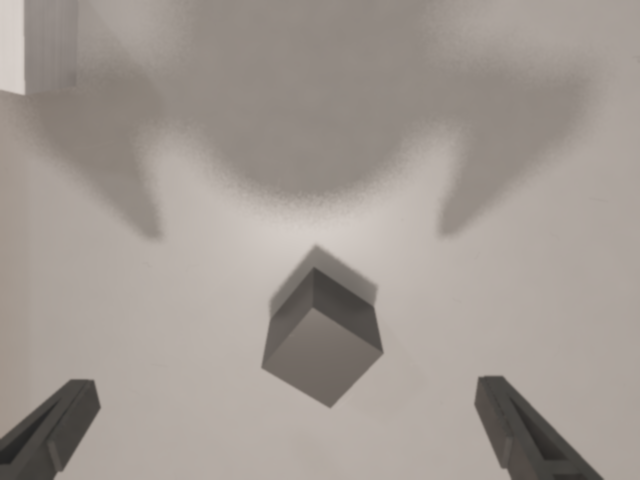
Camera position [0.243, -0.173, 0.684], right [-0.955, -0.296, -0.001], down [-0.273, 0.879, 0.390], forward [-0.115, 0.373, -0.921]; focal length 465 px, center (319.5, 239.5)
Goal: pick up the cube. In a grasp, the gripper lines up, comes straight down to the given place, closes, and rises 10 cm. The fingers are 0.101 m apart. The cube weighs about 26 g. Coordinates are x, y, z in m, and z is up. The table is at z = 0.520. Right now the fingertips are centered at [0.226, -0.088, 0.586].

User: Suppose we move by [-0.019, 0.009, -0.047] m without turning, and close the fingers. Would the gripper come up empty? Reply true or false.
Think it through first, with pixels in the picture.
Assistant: Open fingertips: [202, 335] and [473, 333]
Their height above the table: 0.019 m
Way in: clear.
The fingers overlap it by 0.012 m from their tips.
Width at the pads: 0.039 m
Once gripped, the pads press on it about 10° from head-on.
Weight: about 26 g
Center of mass: [321, 335], 0.003 m horizontally from the middle of where it's gripped
The pads can hold that.
Answer: false

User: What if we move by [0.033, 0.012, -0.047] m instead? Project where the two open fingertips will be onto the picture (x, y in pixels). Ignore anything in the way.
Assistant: [61, 306] and [338, 303]

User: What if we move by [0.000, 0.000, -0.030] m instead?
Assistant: [139, 328] and [446, 326]

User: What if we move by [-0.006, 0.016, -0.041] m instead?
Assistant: [159, 352] and [437, 350]

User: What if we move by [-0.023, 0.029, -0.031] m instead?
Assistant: [192, 408] and [473, 406]

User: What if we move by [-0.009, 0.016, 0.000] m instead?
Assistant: [125, 442] and [482, 440]
